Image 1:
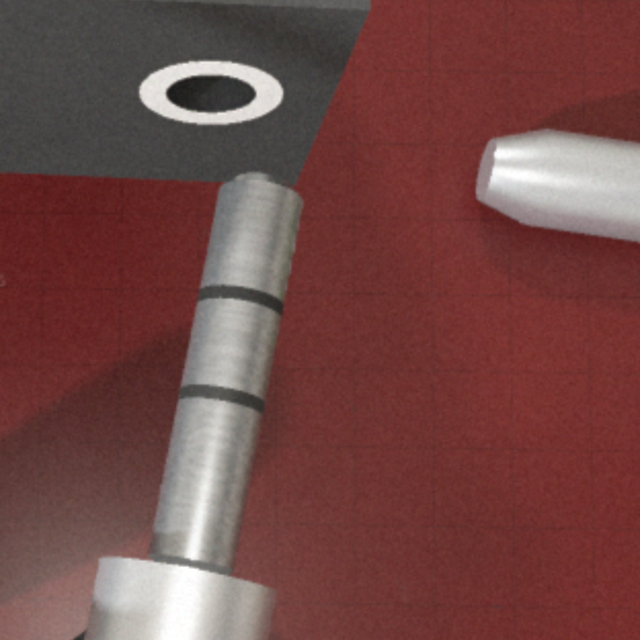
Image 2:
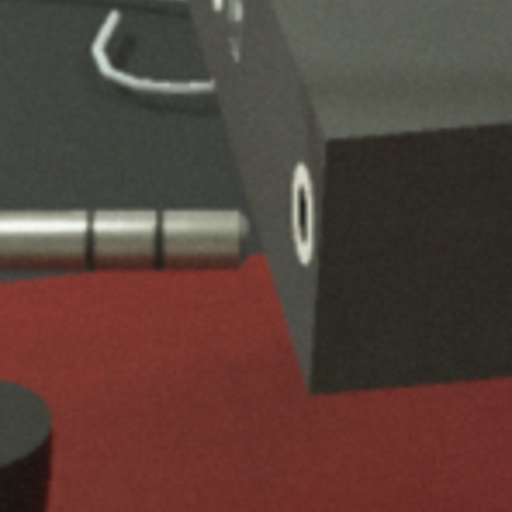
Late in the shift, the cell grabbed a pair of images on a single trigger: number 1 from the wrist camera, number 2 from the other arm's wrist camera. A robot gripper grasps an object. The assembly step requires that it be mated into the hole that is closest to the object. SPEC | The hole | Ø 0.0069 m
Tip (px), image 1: (263, 185)
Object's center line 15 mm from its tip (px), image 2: (109, 241)
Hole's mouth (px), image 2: (303, 214)
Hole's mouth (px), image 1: (210, 94)
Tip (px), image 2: (247, 240)
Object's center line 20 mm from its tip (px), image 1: (213, 442)
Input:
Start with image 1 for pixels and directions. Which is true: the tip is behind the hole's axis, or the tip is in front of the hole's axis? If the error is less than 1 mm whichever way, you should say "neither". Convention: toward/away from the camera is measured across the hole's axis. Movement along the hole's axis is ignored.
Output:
neither
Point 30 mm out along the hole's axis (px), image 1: (195, 486)
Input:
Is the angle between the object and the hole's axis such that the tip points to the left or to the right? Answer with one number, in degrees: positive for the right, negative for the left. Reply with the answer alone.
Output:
8
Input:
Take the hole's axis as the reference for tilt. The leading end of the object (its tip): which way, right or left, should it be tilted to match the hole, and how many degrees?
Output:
Left, 8°
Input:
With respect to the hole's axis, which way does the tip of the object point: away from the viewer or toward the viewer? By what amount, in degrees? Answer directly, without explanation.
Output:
Away, 1 degree
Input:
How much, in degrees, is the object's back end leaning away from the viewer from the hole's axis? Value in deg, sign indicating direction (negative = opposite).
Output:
-1
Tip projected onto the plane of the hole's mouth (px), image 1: (266, 97)
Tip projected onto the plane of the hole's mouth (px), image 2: (309, 234)
